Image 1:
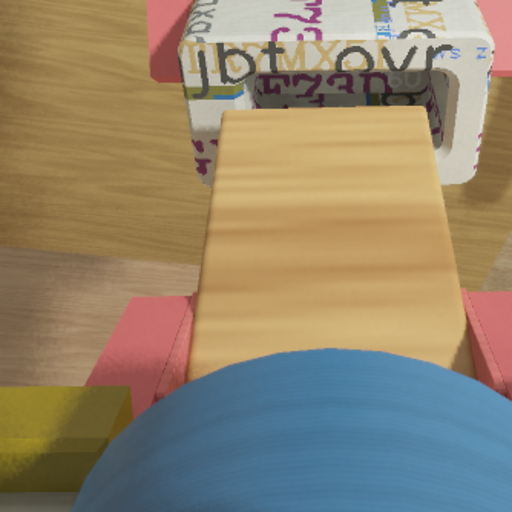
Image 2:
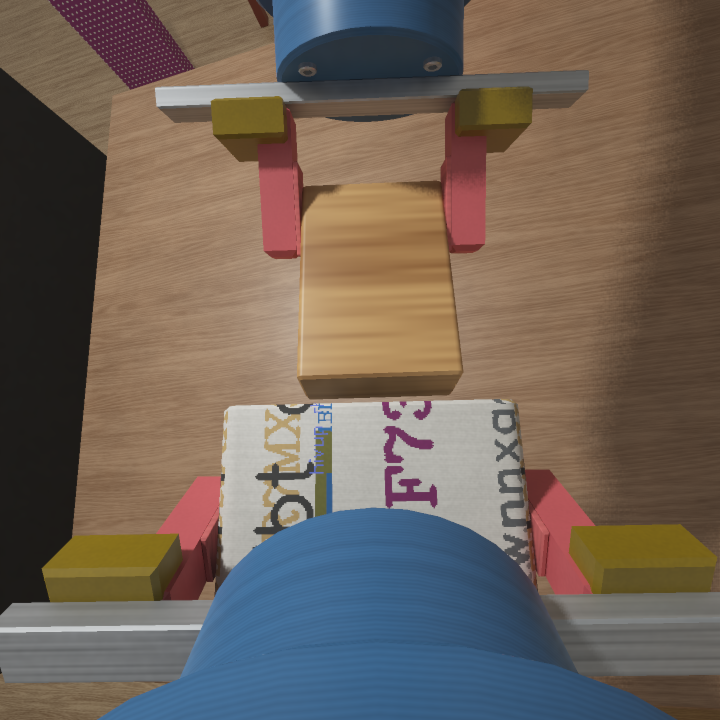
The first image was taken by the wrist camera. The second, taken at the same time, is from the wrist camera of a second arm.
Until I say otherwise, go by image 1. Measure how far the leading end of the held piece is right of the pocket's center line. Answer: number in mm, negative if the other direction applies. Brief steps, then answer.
Leading end at (324, 138), pocket at (346, 119)
Gap along the axis ≈ 7.0 mm
Pushed straight in, it lands at (324, 120)
Its miss has a component of 22.2 px left
Scale that way ≈ 4.29 px/mm
Offset = 22.2 / 4.29 = 5.2 mm
Answer: -5.2

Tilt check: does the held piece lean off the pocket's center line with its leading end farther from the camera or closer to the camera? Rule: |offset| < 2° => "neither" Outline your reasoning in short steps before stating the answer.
Leading end at (324, 138)
30 mm back along its center line: (327, 251)
If it were straight, that would be at (325, 237)
The difference has a component of 14.3 px farther from the camera
At about 3.67 px/mm, that's 14.3 / 3.67 = 3.9 mm
Its tail end leans asin(3.9 / 30) = 7° that way, so its leading end points closer to the camera
Answer: Closer
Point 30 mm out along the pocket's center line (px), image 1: (351, 211)
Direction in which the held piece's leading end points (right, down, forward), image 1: [-0.01, -0.67, 0.74]
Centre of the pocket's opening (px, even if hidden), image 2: (361, 413)
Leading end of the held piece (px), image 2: (379, 388)
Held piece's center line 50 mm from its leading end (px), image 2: (373, 240)
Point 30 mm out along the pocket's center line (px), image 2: (359, 311)
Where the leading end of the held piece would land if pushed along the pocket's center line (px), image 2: (380, 412)
